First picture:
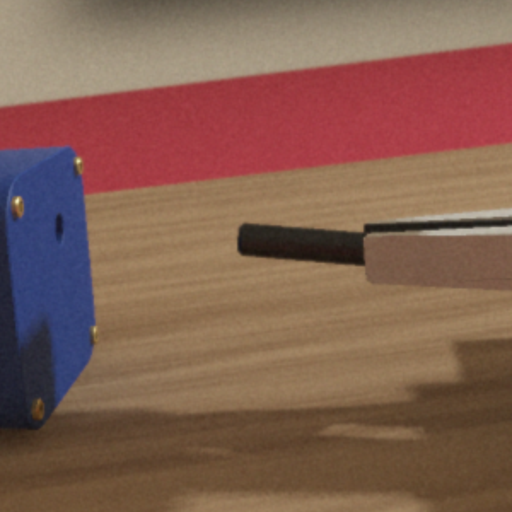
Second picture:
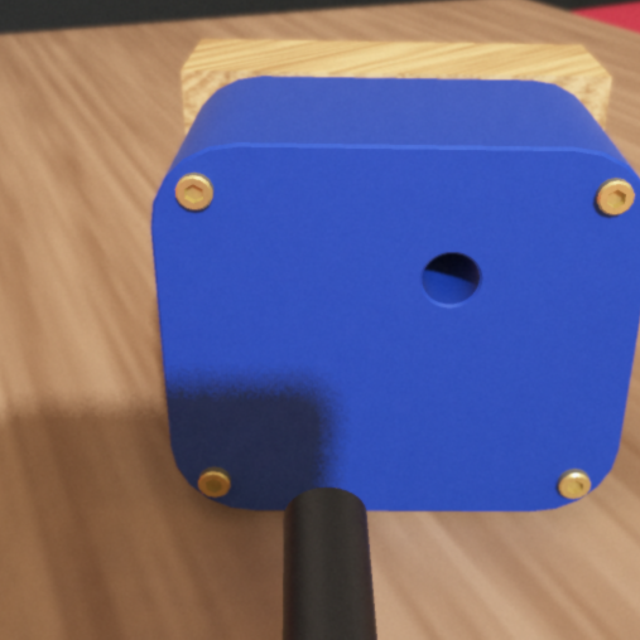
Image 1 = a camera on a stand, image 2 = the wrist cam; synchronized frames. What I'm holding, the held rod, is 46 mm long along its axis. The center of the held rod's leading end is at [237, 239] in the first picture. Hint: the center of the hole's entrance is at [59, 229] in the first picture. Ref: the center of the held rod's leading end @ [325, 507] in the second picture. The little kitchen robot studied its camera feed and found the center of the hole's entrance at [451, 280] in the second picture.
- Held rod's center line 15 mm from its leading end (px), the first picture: [317, 245]
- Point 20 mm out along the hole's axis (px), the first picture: [150, 226]
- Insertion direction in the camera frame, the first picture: [-0.94, 0.06, 0.33]
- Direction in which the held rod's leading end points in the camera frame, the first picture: [-0.96, -0.06, 0.26]
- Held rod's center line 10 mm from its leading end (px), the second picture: [329, 616]
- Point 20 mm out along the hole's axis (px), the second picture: [469, 372]
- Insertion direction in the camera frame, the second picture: [-0.02, -0.44, 0.90]
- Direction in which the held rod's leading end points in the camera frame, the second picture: [-0.07, -0.55, 0.83]
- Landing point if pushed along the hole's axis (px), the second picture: [335, 279]
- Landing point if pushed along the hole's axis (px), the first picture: [42, 244]

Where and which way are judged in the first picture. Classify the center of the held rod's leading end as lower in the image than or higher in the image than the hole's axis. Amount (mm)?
3.0 mm lower

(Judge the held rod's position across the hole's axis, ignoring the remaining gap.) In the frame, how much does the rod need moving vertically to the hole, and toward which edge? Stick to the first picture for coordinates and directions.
3.0 mm, toward the top edge

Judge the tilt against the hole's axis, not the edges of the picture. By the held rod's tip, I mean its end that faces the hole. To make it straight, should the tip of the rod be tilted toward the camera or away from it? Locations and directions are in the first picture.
The tip should be tilted 5° away from the camera.

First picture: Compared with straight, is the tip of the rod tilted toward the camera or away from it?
The tip is tilted 5° toward the camera.

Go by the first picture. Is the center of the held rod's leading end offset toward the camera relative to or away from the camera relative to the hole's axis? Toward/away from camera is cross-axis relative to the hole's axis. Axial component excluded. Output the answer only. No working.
Toward

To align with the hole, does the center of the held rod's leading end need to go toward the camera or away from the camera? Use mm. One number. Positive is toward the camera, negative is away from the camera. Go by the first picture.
-13.3
